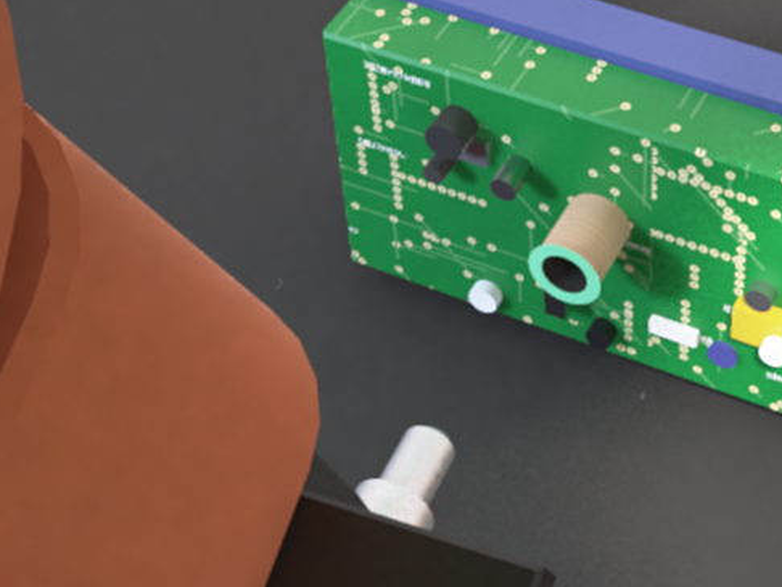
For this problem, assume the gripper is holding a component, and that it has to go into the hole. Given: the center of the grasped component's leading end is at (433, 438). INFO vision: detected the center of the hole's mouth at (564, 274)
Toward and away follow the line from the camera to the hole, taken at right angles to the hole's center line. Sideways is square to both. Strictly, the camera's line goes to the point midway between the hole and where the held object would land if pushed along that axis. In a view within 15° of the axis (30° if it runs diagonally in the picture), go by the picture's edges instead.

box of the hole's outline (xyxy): [541, 255, 587, 293]
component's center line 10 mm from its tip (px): (406, 487)
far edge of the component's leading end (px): (427, 447)
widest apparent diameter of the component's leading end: 38 px
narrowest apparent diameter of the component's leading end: 21 px
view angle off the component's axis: 57°
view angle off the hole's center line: 53°
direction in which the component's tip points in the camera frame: [0.33, -0.59, 0.73]

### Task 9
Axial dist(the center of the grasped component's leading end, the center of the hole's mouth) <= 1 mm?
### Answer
no

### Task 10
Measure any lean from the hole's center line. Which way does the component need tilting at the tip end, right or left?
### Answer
Right

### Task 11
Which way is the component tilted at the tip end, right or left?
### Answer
Left

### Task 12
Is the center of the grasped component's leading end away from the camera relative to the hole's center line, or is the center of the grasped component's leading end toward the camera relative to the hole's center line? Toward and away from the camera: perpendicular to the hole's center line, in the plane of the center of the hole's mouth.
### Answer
toward

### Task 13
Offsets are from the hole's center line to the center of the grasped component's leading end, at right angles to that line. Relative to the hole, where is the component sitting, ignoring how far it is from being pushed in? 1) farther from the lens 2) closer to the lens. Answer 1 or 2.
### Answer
2

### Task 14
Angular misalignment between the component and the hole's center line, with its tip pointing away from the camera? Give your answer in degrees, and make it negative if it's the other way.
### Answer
2

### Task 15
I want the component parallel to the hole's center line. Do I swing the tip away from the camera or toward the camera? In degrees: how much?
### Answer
2° toward
